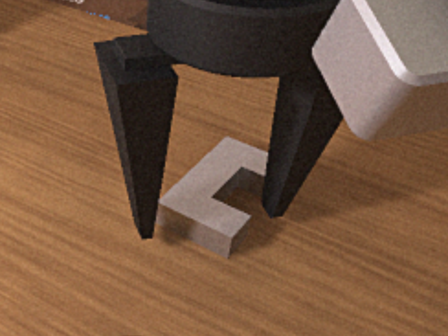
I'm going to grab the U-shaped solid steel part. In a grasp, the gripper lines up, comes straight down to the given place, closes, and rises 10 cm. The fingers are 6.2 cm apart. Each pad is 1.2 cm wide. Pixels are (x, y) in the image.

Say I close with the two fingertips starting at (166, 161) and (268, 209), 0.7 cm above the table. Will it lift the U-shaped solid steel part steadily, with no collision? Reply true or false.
true
